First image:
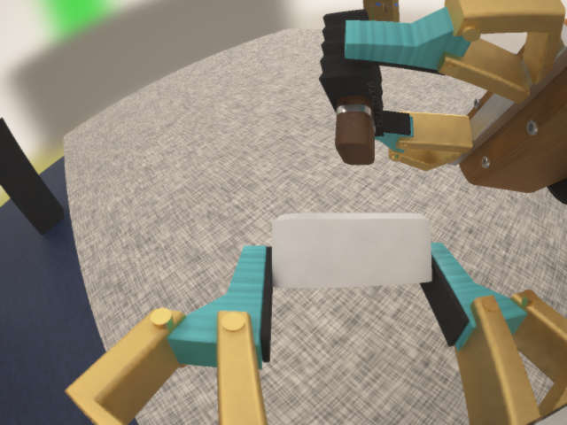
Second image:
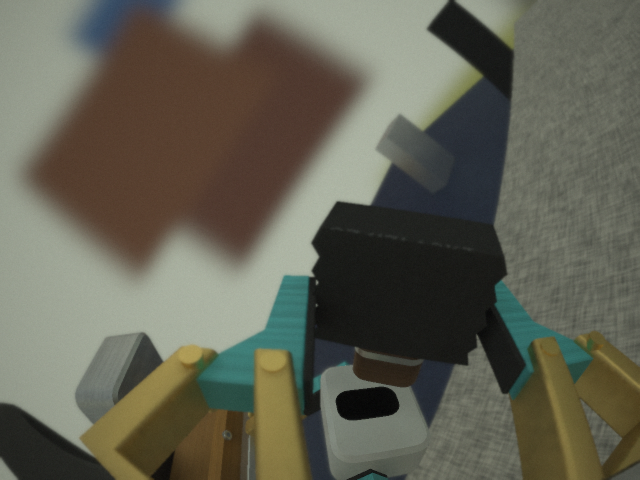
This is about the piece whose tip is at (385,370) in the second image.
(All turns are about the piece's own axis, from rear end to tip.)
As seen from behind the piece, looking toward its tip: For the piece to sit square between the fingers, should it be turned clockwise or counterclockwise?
counterclockwise

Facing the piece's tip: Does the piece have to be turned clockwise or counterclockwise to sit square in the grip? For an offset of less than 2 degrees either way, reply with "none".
clockwise

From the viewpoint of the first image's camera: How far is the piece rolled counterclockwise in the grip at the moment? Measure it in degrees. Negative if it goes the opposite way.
16

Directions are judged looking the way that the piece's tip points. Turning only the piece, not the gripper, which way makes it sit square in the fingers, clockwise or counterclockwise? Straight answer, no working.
counterclockwise
